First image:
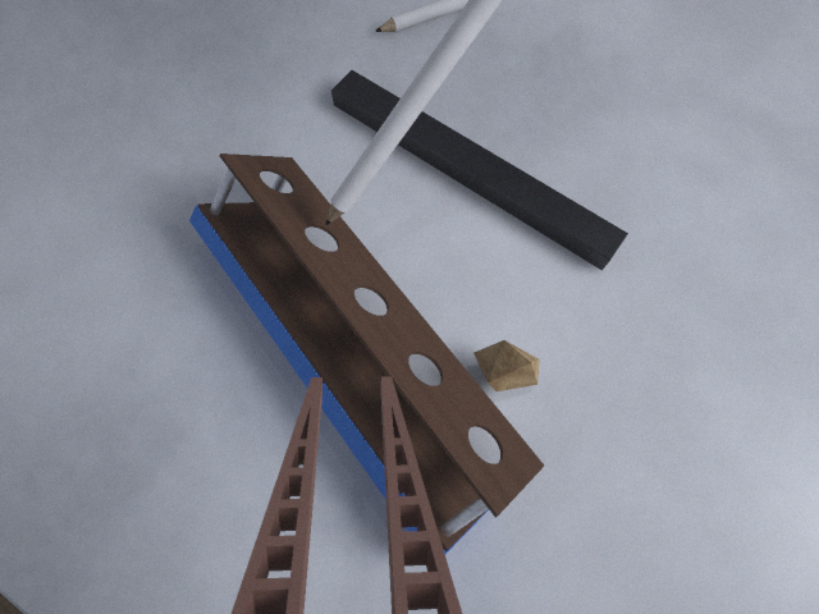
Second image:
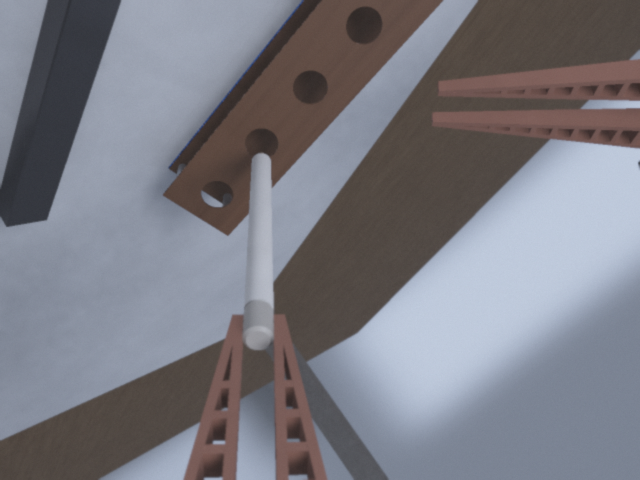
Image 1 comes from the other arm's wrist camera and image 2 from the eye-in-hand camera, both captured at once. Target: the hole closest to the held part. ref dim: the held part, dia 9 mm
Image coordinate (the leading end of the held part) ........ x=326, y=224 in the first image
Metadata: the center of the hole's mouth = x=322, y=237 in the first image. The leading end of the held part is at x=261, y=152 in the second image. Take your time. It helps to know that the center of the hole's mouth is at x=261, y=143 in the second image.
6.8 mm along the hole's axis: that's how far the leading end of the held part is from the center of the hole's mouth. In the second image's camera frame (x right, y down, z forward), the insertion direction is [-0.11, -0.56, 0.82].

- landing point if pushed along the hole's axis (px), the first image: x=319, y=235
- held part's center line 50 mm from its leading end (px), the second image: x=260, y=199
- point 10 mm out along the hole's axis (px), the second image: x=262, y=152
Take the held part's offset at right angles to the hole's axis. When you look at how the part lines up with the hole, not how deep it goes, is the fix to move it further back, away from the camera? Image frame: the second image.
No
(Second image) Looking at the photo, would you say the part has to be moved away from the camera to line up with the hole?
No
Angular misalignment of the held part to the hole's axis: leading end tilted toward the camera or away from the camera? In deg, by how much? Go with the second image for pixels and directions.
away, 3°
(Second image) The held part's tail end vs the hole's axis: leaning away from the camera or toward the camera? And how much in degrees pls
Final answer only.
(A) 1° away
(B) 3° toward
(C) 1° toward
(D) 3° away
B
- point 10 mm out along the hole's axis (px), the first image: x=332, y=221
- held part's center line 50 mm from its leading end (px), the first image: x=392, y=131
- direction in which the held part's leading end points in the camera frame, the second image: [-0.08, -0.52, 0.85]
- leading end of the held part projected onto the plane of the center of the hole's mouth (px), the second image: x=261, y=146
